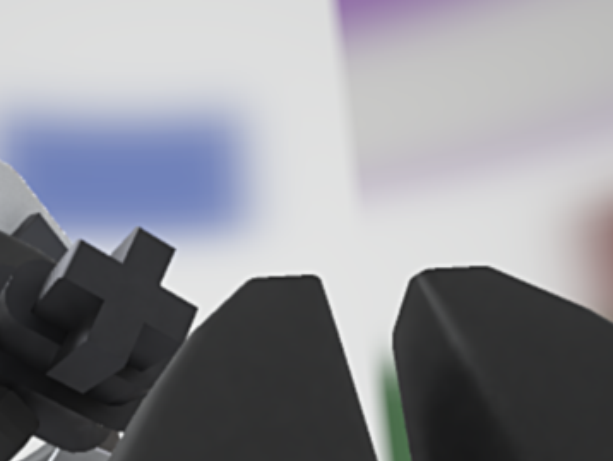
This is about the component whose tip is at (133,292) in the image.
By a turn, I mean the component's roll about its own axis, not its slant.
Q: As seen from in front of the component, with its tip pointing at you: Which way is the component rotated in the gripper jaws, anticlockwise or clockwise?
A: anticlockwise
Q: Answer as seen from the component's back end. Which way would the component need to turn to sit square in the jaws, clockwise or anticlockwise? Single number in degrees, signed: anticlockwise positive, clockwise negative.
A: 11
